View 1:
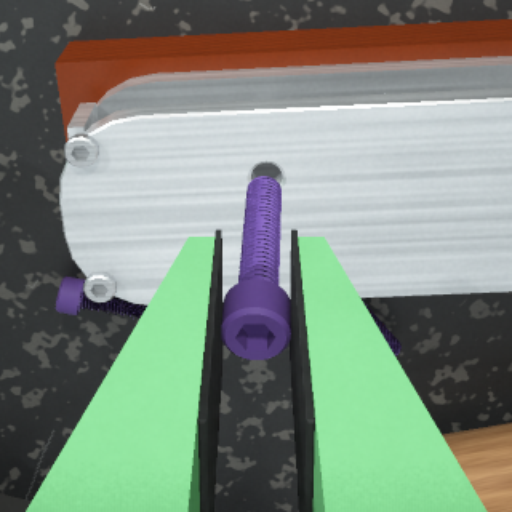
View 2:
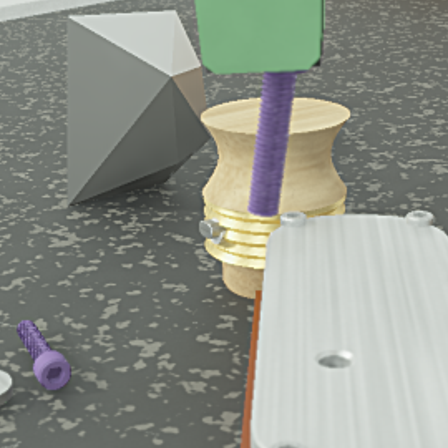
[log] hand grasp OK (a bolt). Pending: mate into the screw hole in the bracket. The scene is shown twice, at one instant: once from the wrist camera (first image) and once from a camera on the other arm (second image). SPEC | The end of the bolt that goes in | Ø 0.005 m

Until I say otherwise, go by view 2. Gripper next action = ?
Swing the bolt's rear end 7 degrees to the left and 2 degrees away from the viewer, pivoting on its tip. Move the bolt 12 mm to the right. Then push it straight in.
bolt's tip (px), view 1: (264, 189)
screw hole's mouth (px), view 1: (266, 178)
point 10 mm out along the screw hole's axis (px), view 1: (266, 208)
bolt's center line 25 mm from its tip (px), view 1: (256, 323)
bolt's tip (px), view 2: (262, 211)
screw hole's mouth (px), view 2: (335, 359)
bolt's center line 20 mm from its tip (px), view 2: (279, 81)
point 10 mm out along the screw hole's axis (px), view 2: (337, 303)
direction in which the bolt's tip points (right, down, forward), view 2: [-0.06, 0.86, 0.51]
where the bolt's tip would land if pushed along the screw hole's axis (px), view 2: (262, 357)
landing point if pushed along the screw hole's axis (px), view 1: (264, 115)
